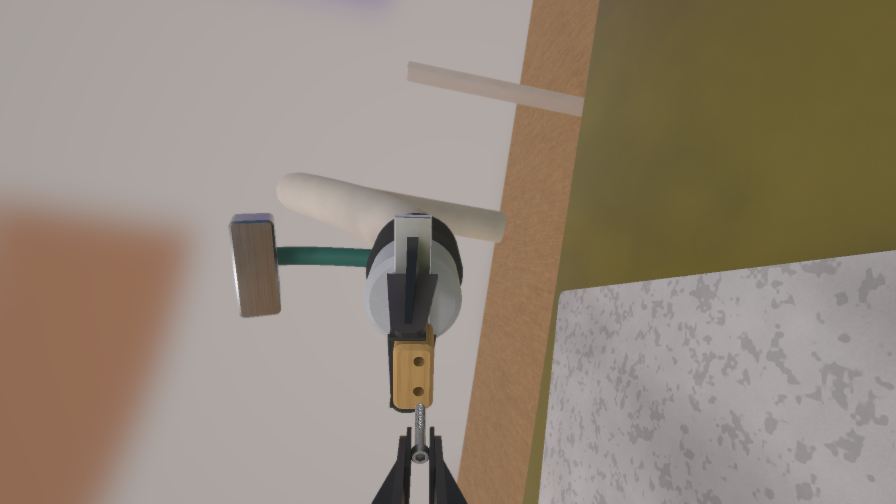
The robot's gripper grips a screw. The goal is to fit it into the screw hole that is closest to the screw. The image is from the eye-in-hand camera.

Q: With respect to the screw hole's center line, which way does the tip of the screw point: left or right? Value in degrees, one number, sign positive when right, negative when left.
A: -1

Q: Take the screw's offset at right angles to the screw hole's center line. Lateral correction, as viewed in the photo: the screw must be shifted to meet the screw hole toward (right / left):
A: Left

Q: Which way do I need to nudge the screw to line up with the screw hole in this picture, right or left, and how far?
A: Left, 1 mm

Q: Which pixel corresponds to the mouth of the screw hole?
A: (418, 391)

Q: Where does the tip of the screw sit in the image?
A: (420, 407)

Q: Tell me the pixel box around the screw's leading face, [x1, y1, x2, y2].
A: [415, 403, 425, 411]

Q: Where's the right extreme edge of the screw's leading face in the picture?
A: (425, 407)

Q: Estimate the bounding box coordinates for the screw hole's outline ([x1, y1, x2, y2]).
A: [413, 386, 424, 396]

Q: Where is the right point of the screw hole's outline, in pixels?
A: (424, 391)

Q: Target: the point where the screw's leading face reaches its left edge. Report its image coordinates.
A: (415, 407)

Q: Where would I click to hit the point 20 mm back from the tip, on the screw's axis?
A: (420, 446)

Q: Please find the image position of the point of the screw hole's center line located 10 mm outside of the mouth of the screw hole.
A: (418, 407)

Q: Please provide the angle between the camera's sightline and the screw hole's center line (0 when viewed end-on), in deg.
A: 36 deg

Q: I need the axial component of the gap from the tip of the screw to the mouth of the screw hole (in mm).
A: 12 mm

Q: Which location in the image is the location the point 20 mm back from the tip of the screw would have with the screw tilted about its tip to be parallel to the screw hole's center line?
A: (419, 446)

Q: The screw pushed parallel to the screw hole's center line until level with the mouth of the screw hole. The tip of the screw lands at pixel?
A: (420, 388)
